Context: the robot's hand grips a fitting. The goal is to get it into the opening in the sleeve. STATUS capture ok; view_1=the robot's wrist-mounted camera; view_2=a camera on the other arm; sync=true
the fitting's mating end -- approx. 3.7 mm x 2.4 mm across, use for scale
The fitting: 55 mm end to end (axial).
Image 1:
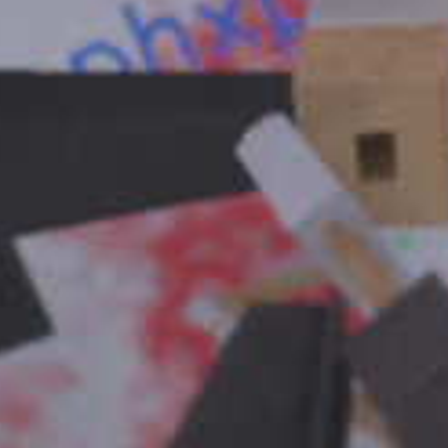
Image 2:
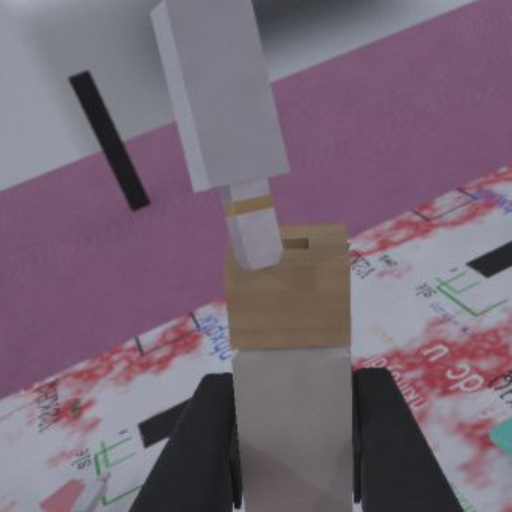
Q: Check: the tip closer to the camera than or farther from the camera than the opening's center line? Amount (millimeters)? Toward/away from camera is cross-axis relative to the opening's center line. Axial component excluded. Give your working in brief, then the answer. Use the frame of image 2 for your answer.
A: Image 2: tip at [262, 266], opening at [288, 243]
Image 1: tip at [269, 139], opening at [376, 157]
Let g be the gap along the axis, d the offset away from image 2's camera, and s the offset to the right in image 2
s ≈ -2.6 mm
In image 2 it looks -2.0 mm out along the axis: 0.92 g + 0.39 d + 0.01 s = -2.0
In image 1 it looks -7.3 mm across the axis (right is positive): 0.98 d + 0.21 s = -7.3
Solving: g = 0.8 mm, d = -6.9 mm
Answer: Closer, 6.9 mm
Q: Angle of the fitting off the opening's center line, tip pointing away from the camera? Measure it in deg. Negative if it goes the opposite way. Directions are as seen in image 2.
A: -20
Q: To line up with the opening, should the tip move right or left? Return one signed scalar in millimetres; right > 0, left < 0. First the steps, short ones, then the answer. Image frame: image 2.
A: Tip at [262, 266], opening at [288, 243]
Gap along the axis ≈ 0.8 mm
Pushed straight in, it lands at [262, 274]
Its miss has a component of 27.1 px left
Scale that way ≈ 10.61 px/mm
Offset = 27.1 / 10.61 = 2.6 mm
Answer: 2.6
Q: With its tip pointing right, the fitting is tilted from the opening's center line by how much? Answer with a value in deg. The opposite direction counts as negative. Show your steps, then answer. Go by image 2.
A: Tip at [262, 266]
20 mm back along its center line: [209, 42]
If it were straight, that would be at [247, 37]
The difference has a component of 41.5 px left
At about 12.21 px/mm, that's 41.5 / 12.21 = 3.4 mm
Its back end leans asin(3.4 / 20) = 10° that way, so its tip points right
Answer: 10
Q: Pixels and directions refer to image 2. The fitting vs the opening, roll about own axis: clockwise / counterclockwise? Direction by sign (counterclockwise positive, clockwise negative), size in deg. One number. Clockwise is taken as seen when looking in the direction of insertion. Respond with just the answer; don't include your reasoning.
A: 32
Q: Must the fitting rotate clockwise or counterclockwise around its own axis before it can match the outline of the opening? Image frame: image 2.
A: Clockwise
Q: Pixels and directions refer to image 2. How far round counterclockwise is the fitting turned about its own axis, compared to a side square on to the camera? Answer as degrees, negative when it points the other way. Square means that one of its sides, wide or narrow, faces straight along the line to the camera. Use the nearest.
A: 25
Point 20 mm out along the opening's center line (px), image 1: [358, 325]
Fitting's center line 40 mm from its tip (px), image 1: [439, 372]
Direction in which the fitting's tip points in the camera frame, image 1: [-0.39, -0.28, 0.88]
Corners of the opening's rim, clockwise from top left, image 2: [268, 239], [308, 238], [308, 248], [267, 249]
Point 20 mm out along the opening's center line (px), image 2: [278, 33]
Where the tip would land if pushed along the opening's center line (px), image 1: [270, 133]
